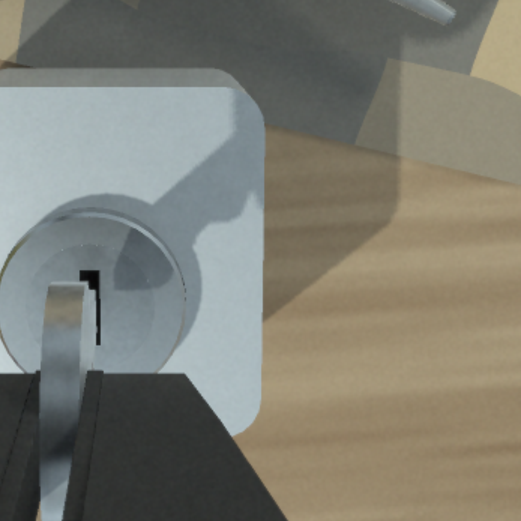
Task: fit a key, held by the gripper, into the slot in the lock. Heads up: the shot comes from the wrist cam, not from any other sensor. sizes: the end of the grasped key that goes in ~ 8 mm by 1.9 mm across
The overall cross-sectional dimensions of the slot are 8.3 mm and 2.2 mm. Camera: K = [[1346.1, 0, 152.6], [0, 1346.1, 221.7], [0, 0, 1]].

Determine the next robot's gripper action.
It's lined up and straight, so slide it straight in.
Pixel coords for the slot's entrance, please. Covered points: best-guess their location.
[90, 307]
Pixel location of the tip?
[87, 320]
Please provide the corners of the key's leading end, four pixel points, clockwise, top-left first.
[78, 309], [96, 309], [96, 331], [78, 331]
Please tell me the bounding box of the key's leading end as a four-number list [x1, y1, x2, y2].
[78, 309, 96, 331]
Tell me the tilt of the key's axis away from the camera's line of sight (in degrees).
14.5
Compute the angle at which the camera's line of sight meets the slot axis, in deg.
13.9
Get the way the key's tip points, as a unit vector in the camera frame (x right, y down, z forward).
[0.00, -0.17, 0.98]
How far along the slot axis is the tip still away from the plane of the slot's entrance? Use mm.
Hard to tell from nearly end-on: roughly 0 to 10 mm. A look from the side would settle it.
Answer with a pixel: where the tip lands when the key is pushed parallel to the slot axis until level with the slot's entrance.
[90, 307]
